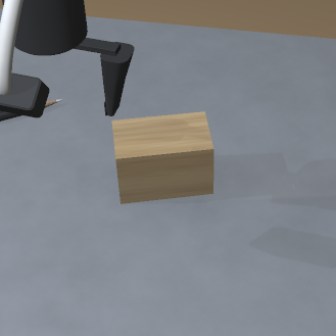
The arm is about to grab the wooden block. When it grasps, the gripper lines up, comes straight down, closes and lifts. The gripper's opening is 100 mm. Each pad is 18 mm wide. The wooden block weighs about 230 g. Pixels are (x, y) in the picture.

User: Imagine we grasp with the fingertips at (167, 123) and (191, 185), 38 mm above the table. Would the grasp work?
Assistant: Yes.
